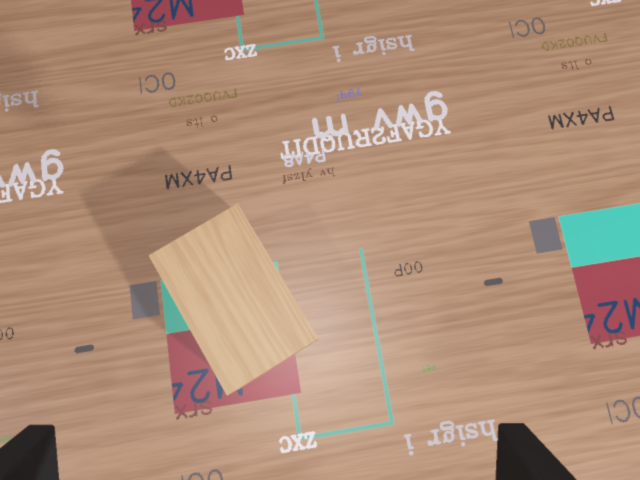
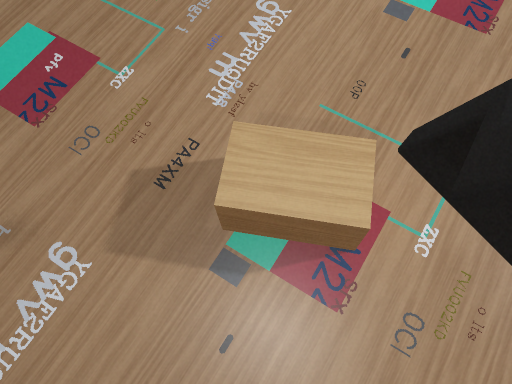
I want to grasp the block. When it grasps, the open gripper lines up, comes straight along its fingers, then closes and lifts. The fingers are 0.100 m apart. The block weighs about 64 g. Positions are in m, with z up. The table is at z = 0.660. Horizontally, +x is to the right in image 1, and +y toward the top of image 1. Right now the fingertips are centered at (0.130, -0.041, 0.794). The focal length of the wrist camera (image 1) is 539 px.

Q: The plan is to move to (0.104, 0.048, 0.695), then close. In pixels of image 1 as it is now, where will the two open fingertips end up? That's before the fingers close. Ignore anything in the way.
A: (126, 203) and (353, 202)

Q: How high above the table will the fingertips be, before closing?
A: 0.035 m

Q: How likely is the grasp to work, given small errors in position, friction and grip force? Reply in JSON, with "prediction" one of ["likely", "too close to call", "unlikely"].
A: {"prediction": "unlikely"}
